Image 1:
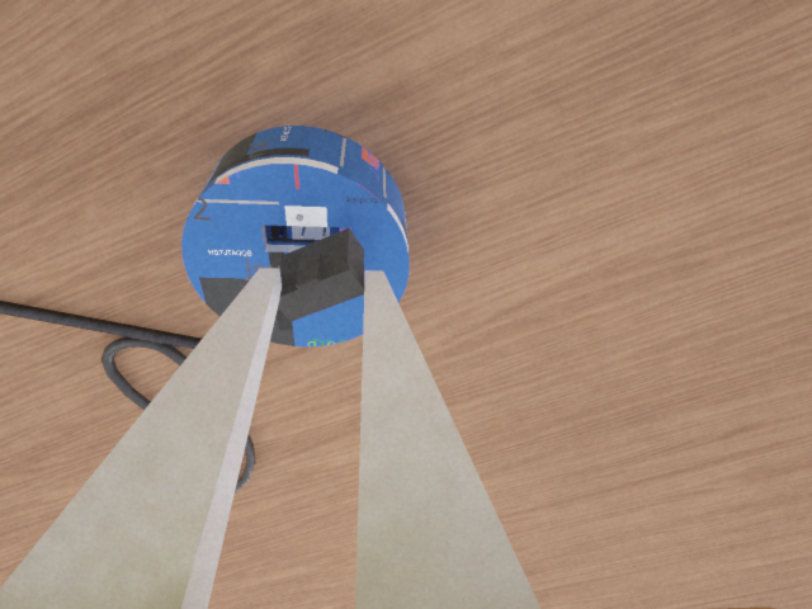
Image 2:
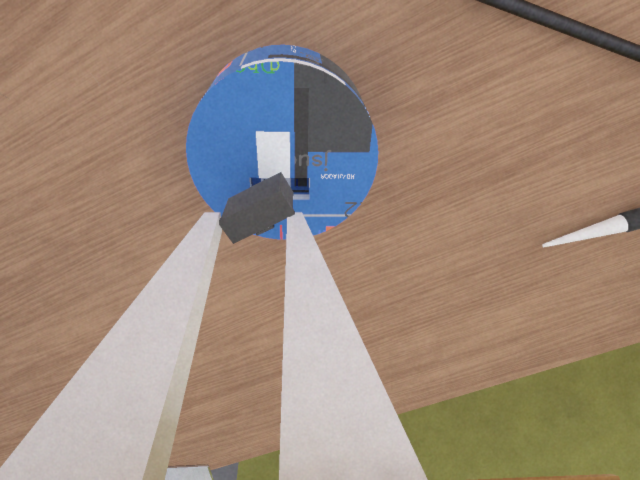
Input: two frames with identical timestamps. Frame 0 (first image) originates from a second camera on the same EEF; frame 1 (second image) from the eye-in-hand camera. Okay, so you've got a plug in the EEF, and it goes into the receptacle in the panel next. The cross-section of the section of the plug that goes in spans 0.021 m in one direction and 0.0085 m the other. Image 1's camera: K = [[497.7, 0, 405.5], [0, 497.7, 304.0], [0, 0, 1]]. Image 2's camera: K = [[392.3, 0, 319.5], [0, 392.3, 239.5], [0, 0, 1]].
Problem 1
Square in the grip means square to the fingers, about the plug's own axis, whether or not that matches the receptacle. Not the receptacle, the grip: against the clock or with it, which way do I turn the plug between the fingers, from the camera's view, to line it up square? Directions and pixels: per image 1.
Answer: with
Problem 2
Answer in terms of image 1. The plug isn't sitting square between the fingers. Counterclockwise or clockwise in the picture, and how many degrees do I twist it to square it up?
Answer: Clockwise, 28°
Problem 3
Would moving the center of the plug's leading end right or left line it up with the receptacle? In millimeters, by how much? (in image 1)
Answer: 6 mm left
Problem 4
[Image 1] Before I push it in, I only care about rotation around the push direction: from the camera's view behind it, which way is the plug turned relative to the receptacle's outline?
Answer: Counterclockwise
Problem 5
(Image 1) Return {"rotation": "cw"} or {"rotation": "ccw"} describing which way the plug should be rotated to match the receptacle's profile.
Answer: {"rotation": "cw"}
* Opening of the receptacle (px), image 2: [280, 188]
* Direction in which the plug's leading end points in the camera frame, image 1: [-0.05, -0.72, 0.70]
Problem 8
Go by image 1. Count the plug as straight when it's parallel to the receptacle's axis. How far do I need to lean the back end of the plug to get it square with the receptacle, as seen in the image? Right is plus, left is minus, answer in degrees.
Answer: -2°
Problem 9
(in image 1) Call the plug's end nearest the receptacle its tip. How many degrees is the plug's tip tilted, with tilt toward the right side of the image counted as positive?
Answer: -2°
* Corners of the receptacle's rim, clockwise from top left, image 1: [261, 225], [339, 227], [339, 253], [264, 251]
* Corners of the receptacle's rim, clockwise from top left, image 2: [249, 177], [309, 178], [309, 199], [251, 199]
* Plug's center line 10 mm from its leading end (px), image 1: [320, 276]
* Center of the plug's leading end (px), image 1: [323, 252]
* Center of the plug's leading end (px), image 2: [260, 194]
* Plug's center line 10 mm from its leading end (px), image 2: [258, 207]
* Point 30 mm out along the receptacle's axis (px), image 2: [276, 237]
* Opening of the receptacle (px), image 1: [301, 239]
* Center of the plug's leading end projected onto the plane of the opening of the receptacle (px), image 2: [261, 187]
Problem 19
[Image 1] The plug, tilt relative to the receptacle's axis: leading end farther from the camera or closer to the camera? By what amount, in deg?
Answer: 5° closer
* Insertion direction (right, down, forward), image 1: [-0.05, -0.65, 0.76]
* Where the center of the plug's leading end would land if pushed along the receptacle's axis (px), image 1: [324, 241]
